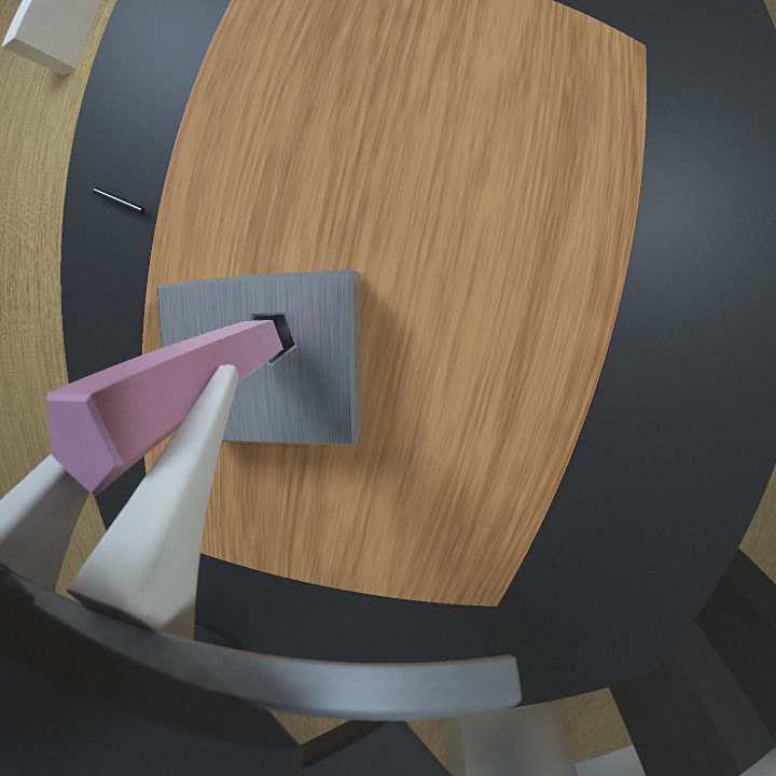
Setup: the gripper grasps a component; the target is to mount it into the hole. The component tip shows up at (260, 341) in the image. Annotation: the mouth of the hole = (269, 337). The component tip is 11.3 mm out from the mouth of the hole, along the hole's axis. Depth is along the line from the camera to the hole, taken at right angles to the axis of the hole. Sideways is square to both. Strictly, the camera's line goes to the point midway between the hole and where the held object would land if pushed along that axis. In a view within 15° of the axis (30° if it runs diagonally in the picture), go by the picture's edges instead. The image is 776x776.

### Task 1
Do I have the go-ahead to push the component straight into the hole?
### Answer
Yes. It's lined up and straight, so guide it straight in.
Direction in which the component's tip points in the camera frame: [0.00, -0.28, 0.96]
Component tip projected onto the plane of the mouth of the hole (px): (269, 336)
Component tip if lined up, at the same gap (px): (260, 341)
